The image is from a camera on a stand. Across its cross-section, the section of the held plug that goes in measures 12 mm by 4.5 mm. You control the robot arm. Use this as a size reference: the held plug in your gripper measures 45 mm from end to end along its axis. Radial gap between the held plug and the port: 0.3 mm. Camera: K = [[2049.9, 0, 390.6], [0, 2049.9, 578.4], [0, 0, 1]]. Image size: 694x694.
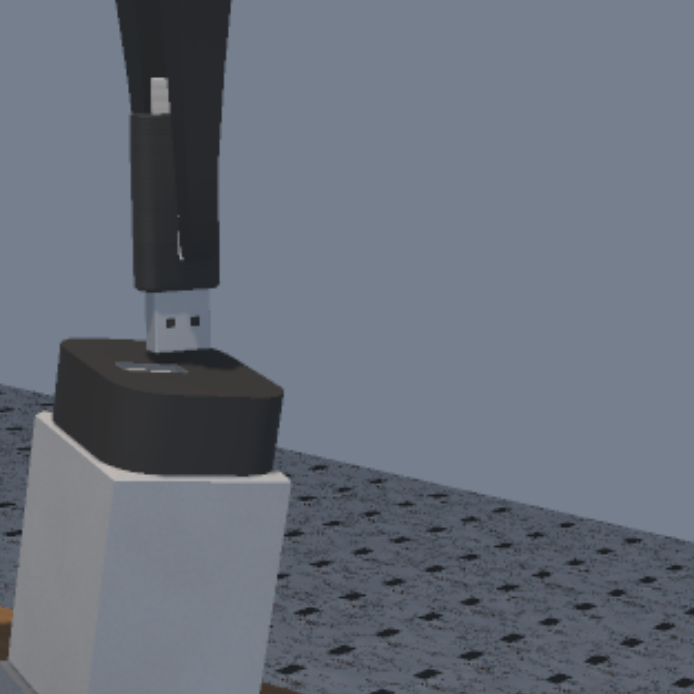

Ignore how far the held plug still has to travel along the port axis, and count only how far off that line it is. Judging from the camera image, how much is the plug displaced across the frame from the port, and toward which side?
4.7 mm toward the right
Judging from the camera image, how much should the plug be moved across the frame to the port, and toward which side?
4.7 mm toward the left
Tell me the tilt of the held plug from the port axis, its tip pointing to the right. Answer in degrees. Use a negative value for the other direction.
9
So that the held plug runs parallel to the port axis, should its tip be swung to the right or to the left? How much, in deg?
9° left
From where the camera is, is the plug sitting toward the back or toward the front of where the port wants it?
back
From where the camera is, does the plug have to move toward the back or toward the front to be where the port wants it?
front
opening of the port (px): (151, 367)
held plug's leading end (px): (178, 349)
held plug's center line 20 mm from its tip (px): (176, 246)
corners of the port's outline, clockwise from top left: (116, 363), (176, 365), (186, 372), (126, 370)
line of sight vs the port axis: 77°
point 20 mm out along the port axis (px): (164, 265)
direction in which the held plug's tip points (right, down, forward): [0.00, 0.96, 0.27]
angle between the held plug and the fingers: 5°
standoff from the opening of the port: 2.7 mm
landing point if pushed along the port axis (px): (177, 362)
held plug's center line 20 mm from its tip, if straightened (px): (192, 248)
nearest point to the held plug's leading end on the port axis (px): (153, 354)
